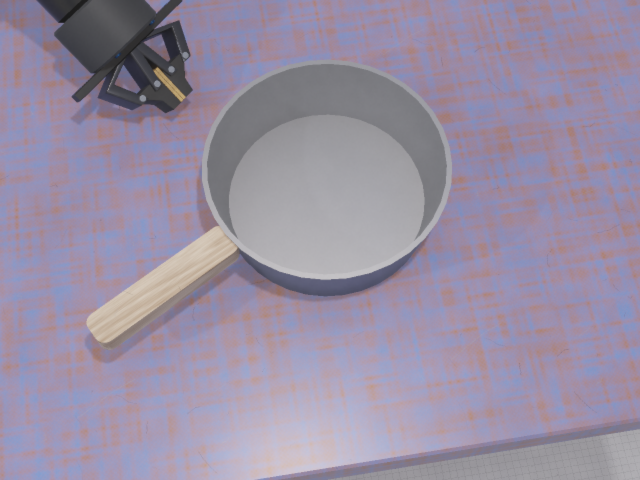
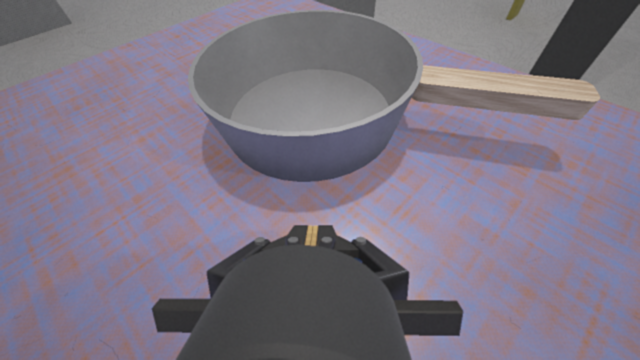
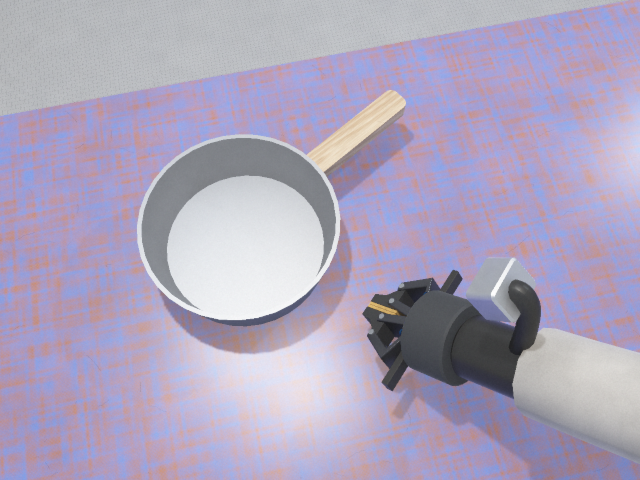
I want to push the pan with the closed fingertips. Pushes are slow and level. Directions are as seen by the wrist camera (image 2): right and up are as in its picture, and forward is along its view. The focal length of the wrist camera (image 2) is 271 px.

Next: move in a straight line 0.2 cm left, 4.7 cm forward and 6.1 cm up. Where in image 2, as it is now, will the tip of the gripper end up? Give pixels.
(312, 140)

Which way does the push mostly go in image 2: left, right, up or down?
up

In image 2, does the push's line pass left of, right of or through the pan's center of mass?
Through it

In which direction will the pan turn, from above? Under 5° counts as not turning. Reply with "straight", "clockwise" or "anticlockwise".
straight

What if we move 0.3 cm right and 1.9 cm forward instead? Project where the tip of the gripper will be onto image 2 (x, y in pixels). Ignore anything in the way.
(319, 234)
